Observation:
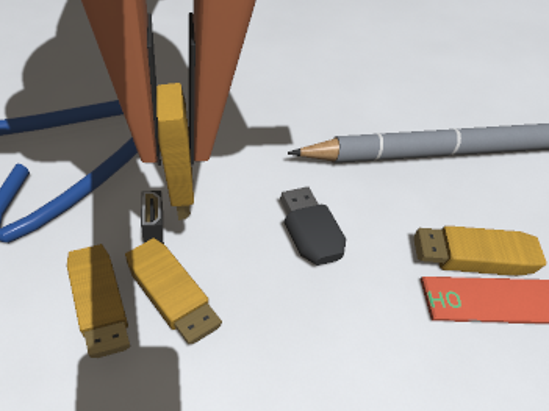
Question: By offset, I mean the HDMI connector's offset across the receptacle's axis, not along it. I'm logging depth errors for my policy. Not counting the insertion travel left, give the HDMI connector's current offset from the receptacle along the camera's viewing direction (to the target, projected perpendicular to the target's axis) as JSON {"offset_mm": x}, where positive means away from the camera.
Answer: {"offset_mm": -1}

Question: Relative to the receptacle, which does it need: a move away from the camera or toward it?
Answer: away

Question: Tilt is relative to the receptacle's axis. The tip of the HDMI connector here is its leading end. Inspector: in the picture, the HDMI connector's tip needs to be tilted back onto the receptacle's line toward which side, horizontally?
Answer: Left

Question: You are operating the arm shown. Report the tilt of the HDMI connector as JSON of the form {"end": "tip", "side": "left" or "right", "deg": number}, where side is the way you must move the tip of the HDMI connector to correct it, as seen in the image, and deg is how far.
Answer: {"end": "tip", "side": "left", "deg": 5}

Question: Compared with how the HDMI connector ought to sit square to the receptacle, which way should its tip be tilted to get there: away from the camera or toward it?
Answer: Toward it

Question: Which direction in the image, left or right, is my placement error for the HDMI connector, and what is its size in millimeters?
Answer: Right, 12 mm

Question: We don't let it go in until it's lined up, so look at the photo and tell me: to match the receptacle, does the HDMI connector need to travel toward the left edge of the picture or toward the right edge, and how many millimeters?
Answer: Toward the left edge, 12 mm

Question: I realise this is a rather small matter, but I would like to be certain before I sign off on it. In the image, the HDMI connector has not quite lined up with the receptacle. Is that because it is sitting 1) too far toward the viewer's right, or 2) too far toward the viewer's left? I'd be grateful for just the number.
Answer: 1
